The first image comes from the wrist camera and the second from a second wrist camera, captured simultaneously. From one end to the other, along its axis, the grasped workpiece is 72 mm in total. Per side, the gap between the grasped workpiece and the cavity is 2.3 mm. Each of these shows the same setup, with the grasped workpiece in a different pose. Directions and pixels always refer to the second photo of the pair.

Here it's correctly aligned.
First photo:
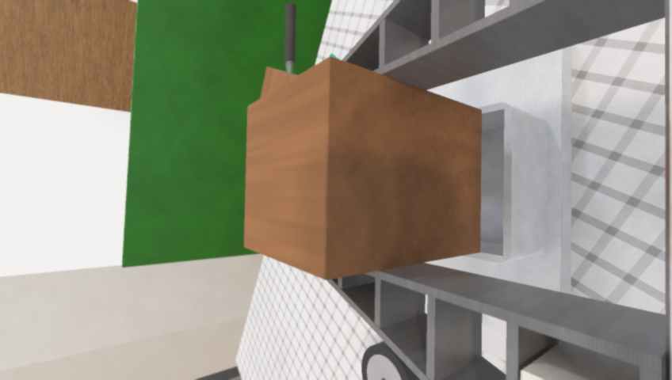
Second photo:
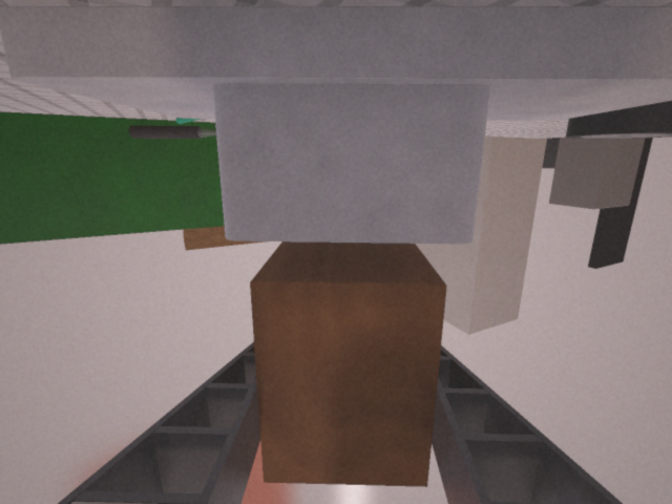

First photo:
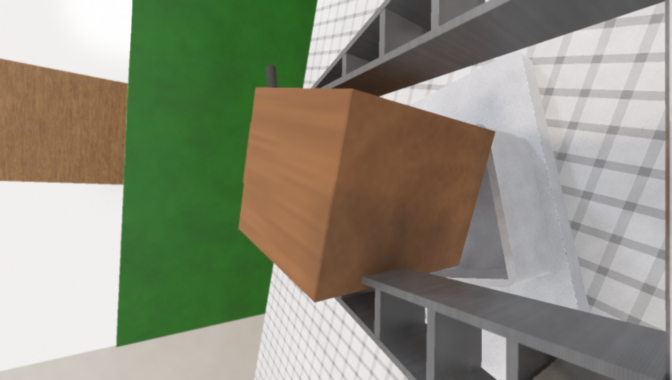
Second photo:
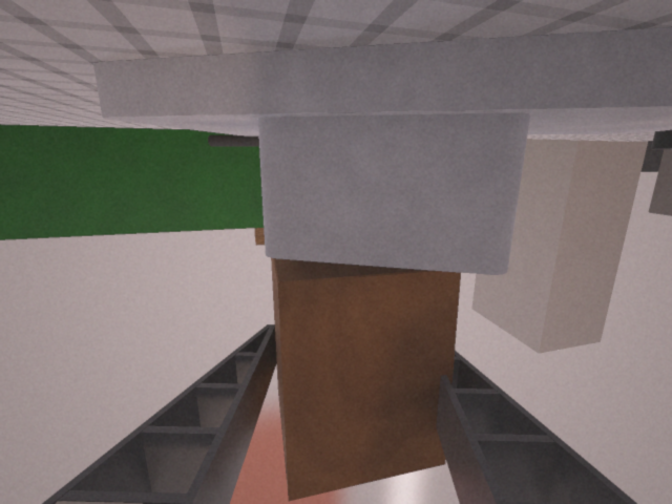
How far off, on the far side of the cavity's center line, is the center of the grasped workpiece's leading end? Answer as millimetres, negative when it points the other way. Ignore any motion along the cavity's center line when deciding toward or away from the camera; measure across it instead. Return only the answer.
0.6
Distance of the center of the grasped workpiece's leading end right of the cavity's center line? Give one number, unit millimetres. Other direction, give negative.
-12.8
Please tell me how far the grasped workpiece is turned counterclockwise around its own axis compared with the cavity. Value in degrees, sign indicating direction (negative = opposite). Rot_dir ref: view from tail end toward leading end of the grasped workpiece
-26
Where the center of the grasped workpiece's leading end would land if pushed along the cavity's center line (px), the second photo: (350, 236)
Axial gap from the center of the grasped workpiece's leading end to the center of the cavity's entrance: 5.9 mm

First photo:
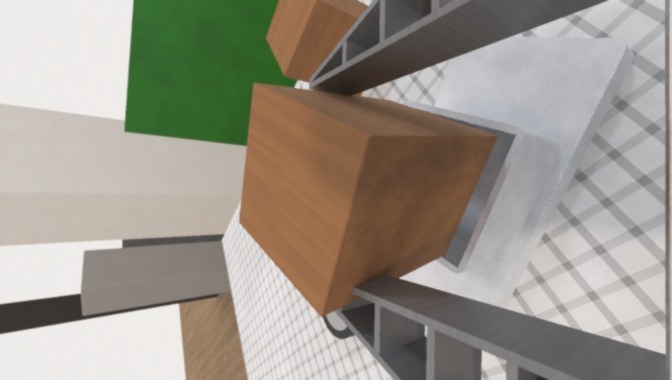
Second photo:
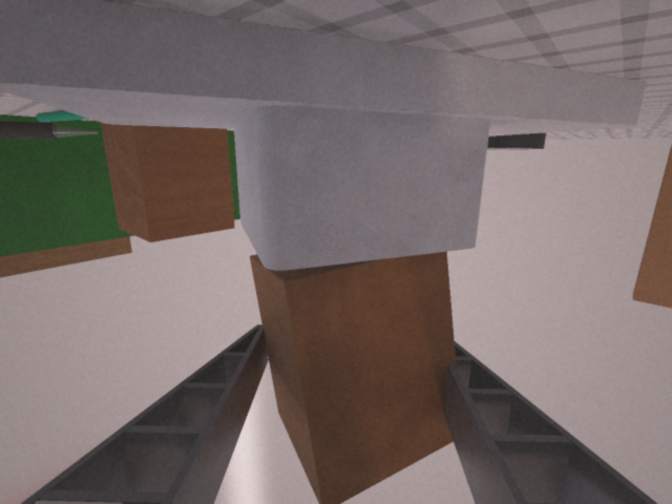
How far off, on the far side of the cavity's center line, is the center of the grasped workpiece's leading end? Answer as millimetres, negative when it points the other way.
1.8
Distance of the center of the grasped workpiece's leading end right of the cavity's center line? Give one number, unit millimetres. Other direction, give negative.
-2.5
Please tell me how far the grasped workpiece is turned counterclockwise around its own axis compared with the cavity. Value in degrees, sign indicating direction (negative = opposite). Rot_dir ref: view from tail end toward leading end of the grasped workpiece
-3
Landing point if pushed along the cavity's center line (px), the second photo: (336, 231)
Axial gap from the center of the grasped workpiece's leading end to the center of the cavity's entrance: 6.8 mm

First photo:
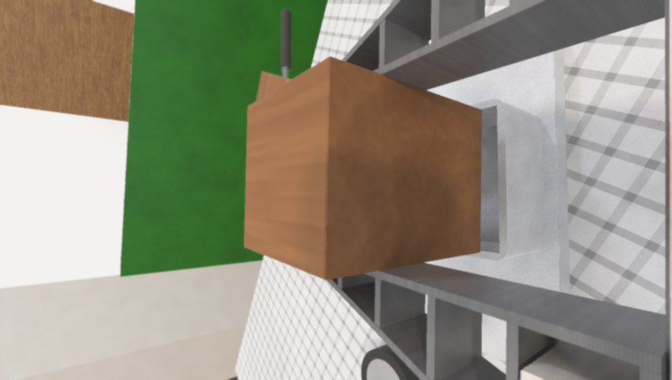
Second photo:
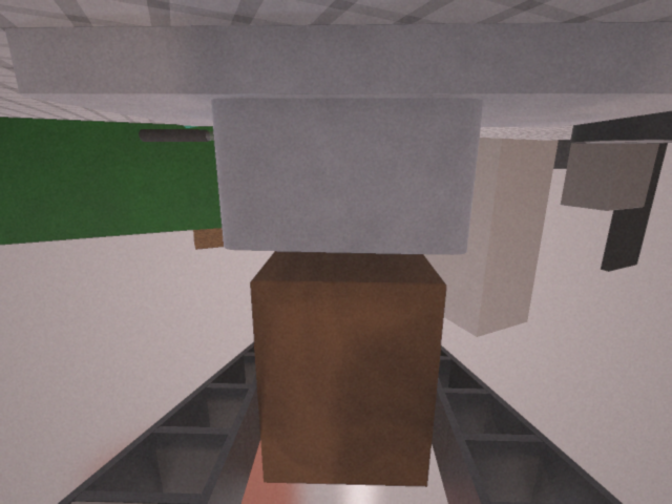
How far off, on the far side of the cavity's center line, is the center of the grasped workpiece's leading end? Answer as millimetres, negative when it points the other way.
-0.8
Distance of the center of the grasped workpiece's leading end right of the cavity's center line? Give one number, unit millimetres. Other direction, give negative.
0.5
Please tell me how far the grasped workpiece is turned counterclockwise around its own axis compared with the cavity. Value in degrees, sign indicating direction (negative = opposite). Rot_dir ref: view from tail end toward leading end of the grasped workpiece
-2
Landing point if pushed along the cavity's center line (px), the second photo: (348, 227)
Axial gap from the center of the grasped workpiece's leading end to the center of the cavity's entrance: 9.9 mm

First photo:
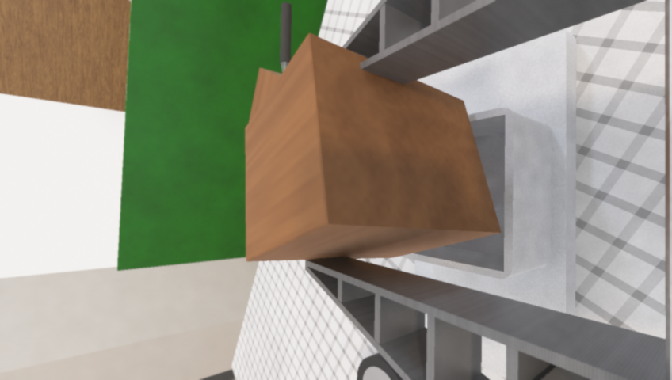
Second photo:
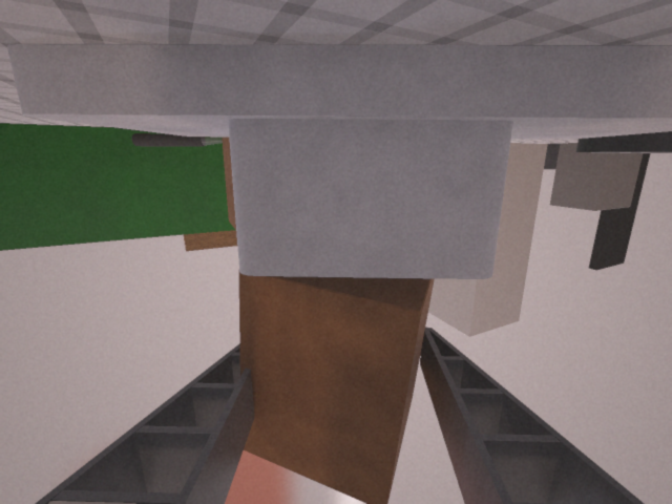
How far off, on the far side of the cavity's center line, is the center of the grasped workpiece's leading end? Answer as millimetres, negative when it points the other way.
1.6
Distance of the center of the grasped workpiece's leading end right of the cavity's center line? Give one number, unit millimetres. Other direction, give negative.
-2.8
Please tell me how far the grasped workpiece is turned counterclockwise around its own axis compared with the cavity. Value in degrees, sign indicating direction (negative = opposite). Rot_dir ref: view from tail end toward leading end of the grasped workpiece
19
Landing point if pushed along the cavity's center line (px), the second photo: (353, 242)
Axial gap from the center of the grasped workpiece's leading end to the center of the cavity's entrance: 5.8 mm

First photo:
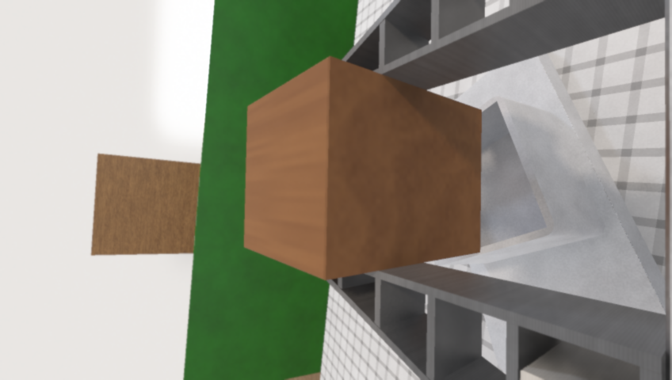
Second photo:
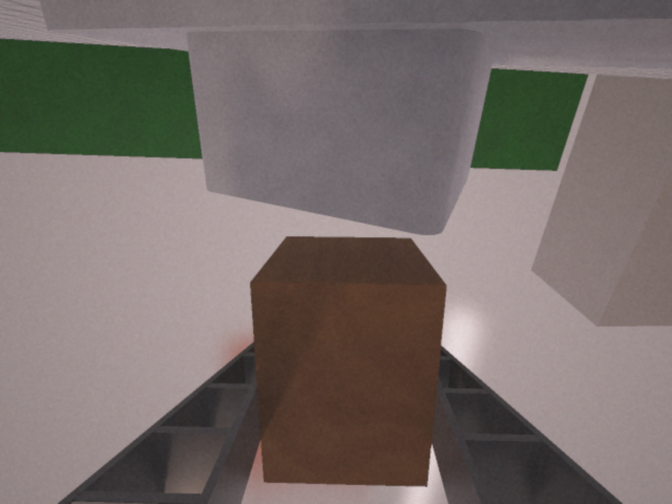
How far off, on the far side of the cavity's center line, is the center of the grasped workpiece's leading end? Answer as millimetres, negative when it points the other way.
0.2
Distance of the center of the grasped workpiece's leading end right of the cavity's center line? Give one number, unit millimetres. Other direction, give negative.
-0.2
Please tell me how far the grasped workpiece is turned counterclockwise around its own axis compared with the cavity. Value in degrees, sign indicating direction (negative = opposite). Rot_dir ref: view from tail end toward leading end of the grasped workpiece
-23
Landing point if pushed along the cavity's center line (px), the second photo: (352, 181)
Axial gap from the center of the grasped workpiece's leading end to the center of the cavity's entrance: 26.4 mm
